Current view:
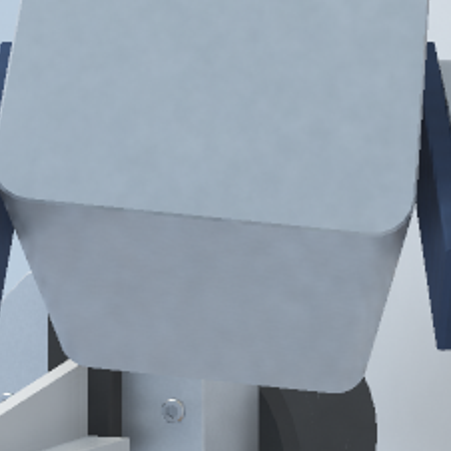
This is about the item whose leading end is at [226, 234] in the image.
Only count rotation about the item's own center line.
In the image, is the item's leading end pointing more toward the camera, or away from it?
Away
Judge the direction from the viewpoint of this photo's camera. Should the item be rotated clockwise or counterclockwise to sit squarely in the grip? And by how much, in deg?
6 deg counterclockwise
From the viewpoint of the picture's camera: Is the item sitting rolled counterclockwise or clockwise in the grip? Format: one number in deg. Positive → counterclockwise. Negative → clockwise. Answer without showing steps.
-6
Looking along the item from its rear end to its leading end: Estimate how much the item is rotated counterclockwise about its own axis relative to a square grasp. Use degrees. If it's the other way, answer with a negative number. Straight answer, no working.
-6
